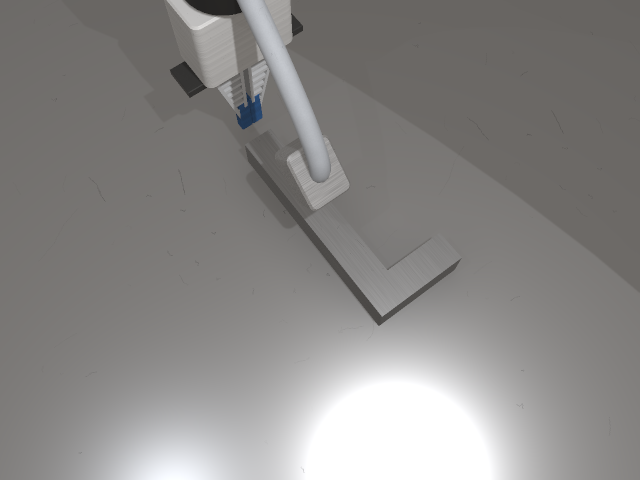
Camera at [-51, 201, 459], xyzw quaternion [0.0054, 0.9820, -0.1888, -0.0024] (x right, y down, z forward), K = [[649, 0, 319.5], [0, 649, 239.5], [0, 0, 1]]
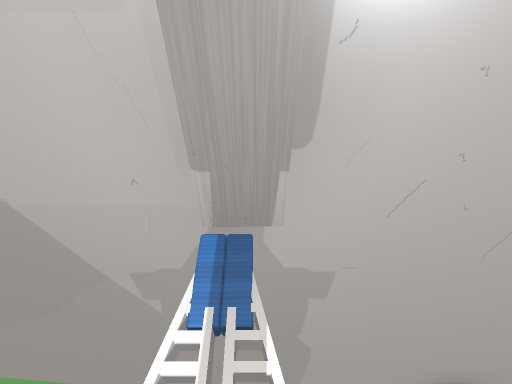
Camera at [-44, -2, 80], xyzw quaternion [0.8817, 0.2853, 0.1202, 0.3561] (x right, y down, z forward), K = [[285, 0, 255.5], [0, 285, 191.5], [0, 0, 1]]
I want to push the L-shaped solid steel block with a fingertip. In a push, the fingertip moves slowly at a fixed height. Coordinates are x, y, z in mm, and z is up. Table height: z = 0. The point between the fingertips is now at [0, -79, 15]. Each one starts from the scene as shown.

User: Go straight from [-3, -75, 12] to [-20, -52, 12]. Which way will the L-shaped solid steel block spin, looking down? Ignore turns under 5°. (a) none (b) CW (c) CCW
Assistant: a

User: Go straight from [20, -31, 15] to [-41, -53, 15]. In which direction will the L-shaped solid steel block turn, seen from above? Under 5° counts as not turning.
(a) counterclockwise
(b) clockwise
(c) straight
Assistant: b

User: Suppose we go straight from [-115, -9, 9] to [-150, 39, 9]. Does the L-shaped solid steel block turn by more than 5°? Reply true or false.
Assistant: true
